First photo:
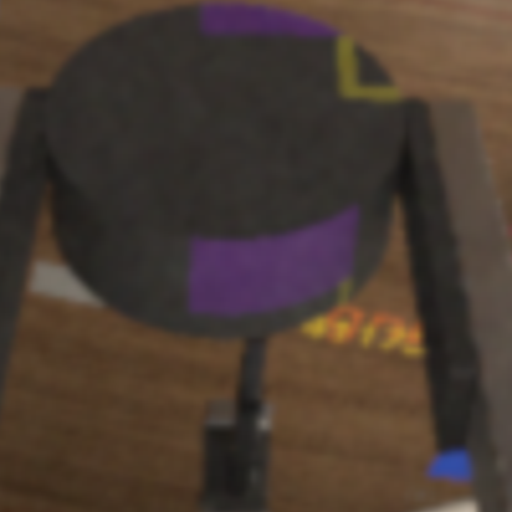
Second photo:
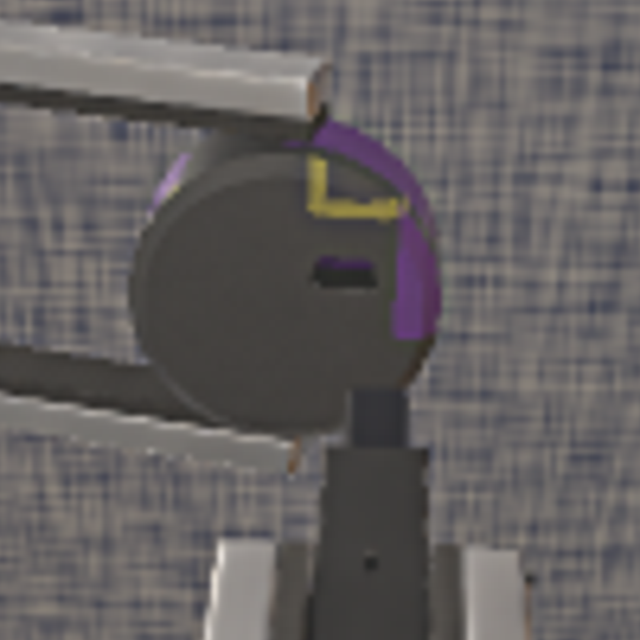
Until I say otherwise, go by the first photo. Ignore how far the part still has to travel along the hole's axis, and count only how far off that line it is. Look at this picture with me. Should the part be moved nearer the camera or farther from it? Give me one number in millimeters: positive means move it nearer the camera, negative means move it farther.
+4.4 mm
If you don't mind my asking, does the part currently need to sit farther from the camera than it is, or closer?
closer
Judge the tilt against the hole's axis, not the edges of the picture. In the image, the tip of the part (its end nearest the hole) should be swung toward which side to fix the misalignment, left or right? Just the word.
left
